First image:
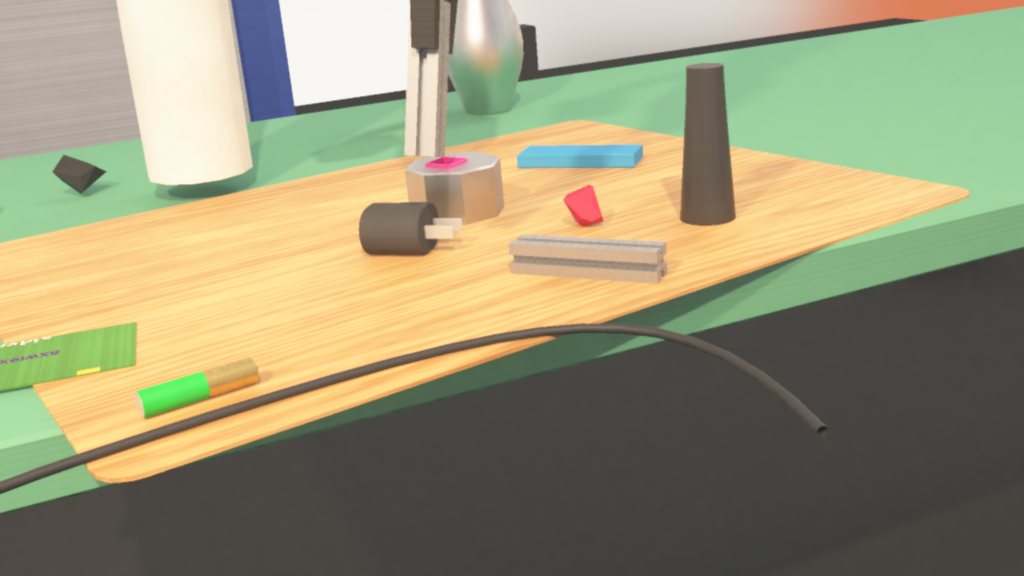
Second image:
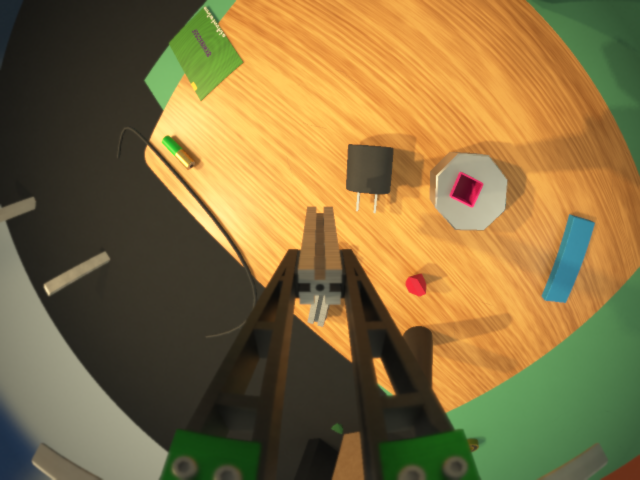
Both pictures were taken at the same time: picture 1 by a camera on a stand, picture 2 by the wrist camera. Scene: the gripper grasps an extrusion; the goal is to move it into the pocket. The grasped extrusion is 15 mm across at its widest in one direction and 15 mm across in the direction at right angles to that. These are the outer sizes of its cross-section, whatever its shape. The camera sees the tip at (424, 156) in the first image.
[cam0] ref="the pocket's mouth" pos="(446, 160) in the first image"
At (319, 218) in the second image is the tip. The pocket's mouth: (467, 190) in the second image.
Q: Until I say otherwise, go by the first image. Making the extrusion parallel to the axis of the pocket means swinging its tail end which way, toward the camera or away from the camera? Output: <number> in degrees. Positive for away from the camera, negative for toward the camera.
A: -13

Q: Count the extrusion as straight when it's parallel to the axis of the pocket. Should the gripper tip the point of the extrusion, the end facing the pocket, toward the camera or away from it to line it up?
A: Away from it

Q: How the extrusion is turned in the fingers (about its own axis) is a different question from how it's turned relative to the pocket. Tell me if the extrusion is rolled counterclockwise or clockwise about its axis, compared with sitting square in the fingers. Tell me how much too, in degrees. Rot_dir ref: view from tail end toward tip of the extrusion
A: 0°

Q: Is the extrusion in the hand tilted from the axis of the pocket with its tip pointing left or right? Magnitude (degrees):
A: 8° left

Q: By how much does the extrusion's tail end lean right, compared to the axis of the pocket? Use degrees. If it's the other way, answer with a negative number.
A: +8

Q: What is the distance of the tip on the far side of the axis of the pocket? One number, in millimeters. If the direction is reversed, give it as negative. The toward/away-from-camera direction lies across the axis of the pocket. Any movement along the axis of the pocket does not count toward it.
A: -92.1

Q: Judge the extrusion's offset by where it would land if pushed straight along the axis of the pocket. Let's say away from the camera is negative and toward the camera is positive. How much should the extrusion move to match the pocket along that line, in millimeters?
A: -92.1 mm

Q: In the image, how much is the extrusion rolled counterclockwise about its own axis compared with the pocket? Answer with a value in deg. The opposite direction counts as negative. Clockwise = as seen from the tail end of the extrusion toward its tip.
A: +18

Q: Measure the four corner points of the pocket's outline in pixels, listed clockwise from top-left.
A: (426, 163), (443, 156), (465, 158), (449, 164)

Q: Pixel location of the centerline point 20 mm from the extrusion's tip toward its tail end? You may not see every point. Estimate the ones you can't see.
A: (426, 113)

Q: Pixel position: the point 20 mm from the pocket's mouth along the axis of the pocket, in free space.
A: (442, 125)

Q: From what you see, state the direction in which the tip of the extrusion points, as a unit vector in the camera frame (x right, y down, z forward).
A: [-0.05, 0.99, 0.11]

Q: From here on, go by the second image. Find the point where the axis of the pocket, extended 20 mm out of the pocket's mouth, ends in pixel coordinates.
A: (475, 196)

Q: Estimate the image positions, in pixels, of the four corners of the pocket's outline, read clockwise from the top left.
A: (461, 173), (481, 184), (472, 205), (451, 196)

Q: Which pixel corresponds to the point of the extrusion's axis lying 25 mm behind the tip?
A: (319, 234)

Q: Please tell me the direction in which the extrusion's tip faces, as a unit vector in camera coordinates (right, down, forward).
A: [0.00, -0.41, 0.91]

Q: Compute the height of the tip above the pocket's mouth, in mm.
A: 23.5

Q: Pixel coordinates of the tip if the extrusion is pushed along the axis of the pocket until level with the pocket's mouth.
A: (328, 208)

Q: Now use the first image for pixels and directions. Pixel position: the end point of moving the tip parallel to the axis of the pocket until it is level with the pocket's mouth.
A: (429, 203)
